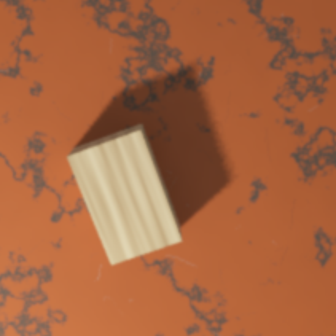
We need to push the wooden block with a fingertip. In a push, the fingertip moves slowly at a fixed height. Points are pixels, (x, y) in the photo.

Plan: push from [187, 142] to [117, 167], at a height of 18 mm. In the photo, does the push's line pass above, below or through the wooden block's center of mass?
Above it

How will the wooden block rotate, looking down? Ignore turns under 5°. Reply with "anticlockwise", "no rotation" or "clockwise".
anticlockwise
